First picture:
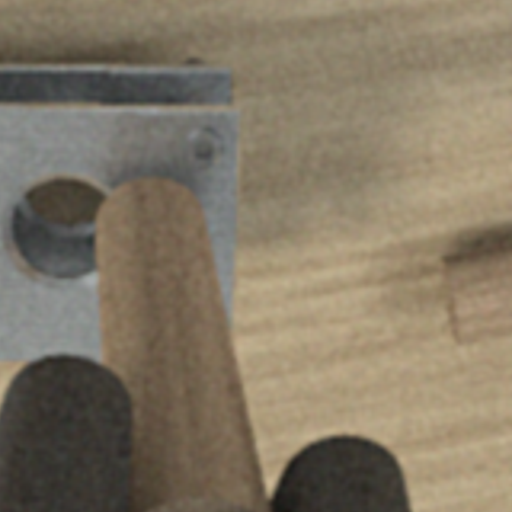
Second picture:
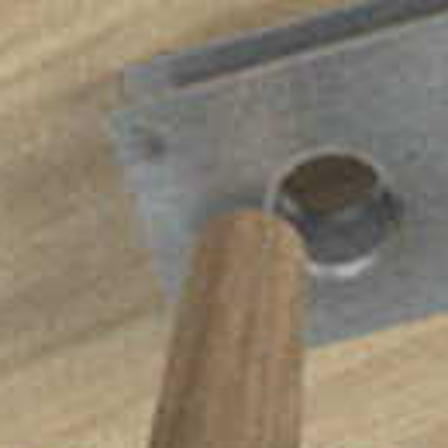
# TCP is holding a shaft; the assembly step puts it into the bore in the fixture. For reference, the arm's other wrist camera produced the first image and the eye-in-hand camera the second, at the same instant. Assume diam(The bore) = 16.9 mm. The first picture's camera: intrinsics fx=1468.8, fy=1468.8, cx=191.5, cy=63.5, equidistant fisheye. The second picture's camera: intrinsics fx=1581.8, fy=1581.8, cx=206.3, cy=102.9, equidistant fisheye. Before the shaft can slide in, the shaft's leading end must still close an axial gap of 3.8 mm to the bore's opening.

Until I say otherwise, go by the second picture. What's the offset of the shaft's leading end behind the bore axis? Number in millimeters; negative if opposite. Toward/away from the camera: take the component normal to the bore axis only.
5
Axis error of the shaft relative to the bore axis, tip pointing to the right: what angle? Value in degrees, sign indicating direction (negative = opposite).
2
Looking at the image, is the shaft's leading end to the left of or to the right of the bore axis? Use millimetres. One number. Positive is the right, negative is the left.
-12
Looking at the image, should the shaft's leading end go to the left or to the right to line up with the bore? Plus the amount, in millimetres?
right, 12 mm
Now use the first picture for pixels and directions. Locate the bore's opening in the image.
(65, 231)
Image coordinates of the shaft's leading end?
(150, 228)
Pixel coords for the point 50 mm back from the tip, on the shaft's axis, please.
(173, 398)
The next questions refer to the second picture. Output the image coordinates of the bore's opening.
(333, 213)
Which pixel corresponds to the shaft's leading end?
(248, 263)
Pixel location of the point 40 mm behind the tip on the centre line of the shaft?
(229, 406)
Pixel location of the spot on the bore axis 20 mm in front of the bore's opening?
(339, 271)
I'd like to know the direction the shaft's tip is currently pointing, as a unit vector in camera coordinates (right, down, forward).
[0.08, -0.32, 0.95]
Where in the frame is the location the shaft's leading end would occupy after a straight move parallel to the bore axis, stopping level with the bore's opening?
(248, 253)
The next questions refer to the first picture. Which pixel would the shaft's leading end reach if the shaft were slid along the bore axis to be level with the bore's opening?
(150, 218)
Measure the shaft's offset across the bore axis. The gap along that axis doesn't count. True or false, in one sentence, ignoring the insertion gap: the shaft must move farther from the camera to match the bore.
True, it must move farther from the camera.
